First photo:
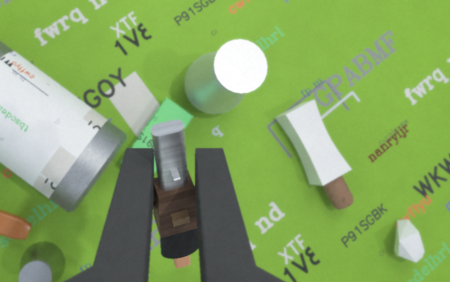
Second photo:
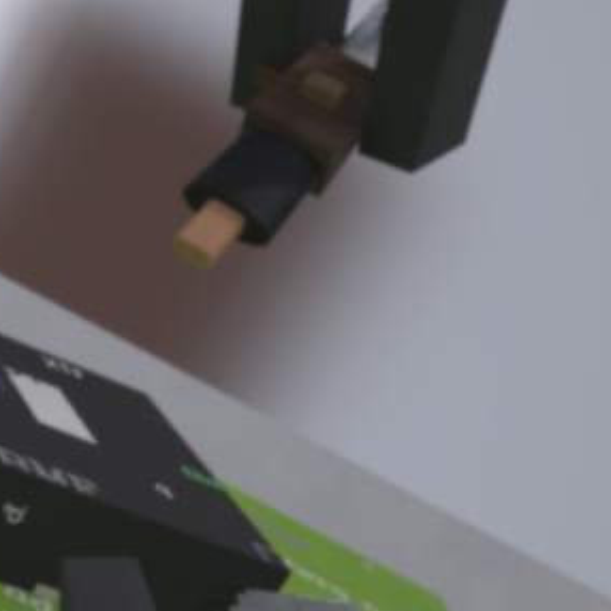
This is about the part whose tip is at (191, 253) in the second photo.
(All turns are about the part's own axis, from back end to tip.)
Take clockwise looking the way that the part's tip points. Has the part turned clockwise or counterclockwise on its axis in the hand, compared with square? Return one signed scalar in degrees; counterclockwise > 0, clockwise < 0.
15
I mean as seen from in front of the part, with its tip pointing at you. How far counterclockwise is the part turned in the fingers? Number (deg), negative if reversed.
-15
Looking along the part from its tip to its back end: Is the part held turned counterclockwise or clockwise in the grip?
clockwise
